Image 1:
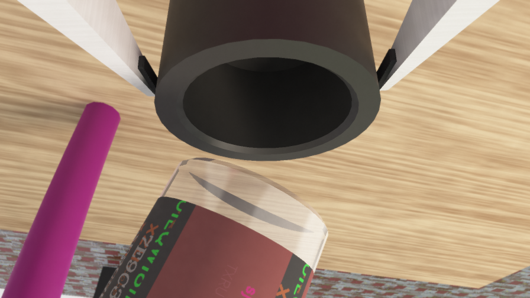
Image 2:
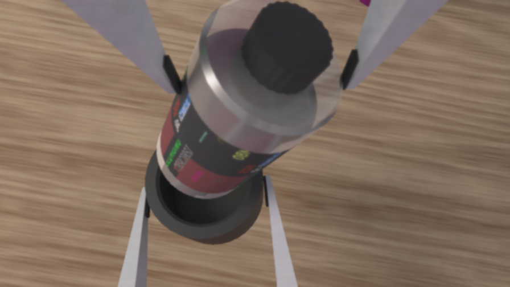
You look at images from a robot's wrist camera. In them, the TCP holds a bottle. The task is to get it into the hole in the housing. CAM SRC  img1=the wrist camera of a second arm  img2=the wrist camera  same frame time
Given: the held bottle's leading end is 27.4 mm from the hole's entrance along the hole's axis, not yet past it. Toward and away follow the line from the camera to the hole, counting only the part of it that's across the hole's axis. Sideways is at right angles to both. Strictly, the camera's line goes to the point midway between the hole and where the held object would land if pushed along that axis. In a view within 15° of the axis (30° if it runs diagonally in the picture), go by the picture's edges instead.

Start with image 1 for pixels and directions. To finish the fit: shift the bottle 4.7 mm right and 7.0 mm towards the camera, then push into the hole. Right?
No. Tilt the bottle's back end 24° right, pivoting on its leading end. Then make that move, and push it straight in.
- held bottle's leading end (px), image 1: (253, 198)
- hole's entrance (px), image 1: (267, 116)
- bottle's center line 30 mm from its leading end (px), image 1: (211, 286)
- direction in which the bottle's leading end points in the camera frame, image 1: [0.41, -0.82, 0.39]
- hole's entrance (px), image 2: (203, 177)
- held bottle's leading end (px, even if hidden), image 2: (204, 153)
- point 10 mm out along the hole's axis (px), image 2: (201, 173)
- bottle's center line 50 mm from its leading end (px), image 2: (232, 117)
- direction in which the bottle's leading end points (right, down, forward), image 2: [-0.37, 0.35, 0.86]
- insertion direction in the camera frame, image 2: [0.04, 0.34, 0.94]
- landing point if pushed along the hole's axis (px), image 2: (210, 166)
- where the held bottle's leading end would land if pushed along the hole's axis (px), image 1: (253, 126)

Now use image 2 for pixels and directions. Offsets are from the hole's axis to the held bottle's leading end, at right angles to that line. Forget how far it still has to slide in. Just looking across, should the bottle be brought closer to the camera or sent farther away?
closer

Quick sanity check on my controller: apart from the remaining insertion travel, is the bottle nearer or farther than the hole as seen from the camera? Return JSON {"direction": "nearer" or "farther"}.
{"direction": "farther"}

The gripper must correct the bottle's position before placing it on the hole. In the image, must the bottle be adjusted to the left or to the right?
To the left

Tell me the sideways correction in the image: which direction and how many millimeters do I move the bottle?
Left, 7.5 mm
